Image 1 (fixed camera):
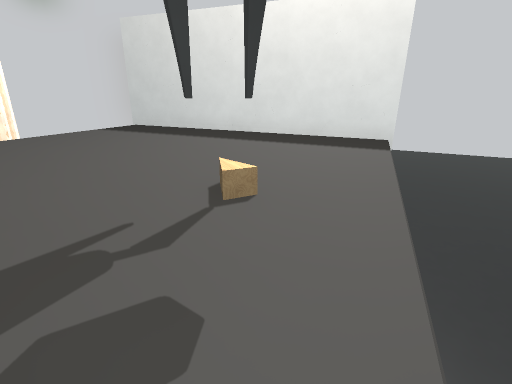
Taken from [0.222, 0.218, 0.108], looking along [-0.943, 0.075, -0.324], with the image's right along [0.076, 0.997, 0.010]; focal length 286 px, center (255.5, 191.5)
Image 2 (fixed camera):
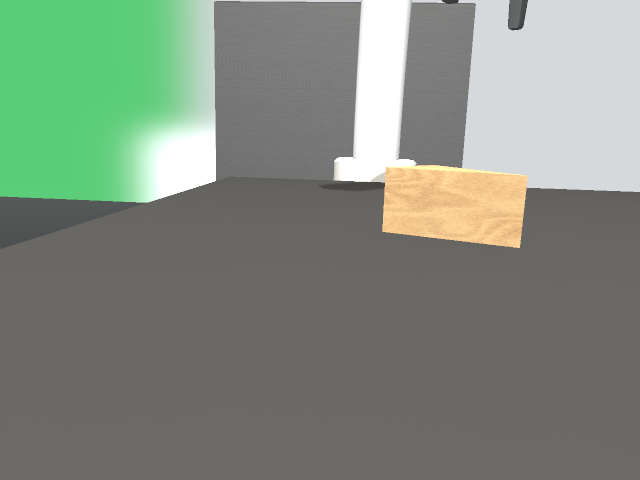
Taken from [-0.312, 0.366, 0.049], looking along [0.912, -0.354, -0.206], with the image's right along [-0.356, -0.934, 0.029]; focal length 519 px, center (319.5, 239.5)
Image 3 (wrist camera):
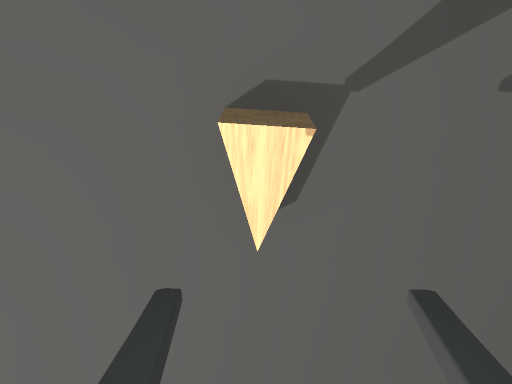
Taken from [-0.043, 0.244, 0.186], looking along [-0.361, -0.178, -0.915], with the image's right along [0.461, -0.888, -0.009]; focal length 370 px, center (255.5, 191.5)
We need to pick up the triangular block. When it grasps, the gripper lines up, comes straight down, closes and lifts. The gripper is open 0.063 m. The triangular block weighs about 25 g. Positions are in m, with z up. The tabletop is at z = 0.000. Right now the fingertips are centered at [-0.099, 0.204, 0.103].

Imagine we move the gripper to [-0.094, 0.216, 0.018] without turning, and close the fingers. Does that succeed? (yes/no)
yes

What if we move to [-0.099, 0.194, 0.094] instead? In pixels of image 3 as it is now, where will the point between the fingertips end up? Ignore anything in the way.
[320, 289]

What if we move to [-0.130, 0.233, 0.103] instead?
[158, 333]

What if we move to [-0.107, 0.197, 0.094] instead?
[297, 302]

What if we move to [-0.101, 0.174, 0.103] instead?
[380, 337]
